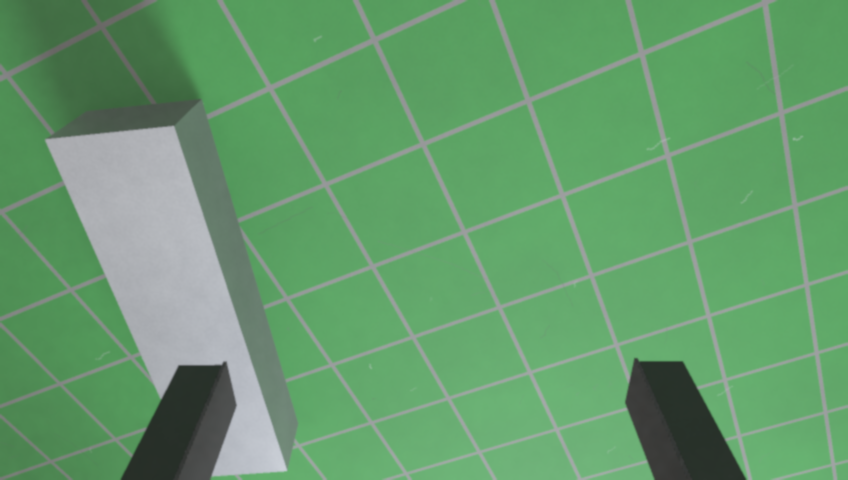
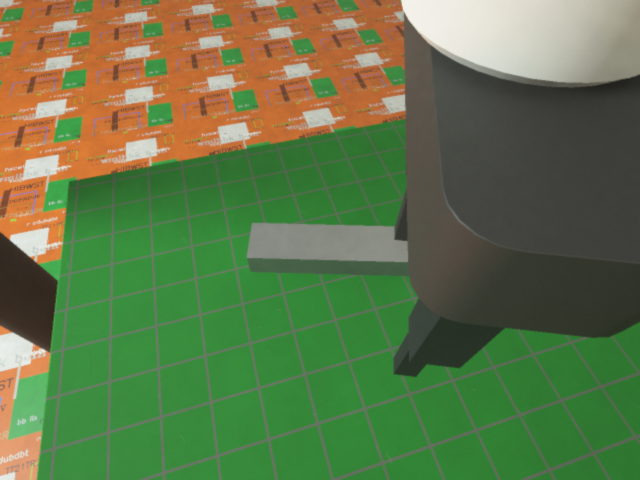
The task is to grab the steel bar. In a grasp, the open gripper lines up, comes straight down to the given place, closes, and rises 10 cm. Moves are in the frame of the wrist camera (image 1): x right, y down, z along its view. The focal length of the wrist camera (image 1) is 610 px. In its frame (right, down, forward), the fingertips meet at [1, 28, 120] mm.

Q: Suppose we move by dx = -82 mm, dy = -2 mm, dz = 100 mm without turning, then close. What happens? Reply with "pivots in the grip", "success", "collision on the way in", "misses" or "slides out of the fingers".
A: success

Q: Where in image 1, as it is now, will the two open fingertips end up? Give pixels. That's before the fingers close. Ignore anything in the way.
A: [91, 313] and [307, 311]

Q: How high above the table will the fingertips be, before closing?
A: 14 mm

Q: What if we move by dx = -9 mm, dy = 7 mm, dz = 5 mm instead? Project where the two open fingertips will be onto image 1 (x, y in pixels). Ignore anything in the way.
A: [197, 410] and [579, 407]

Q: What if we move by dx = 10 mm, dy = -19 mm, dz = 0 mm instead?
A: [284, 286] and [682, 283]
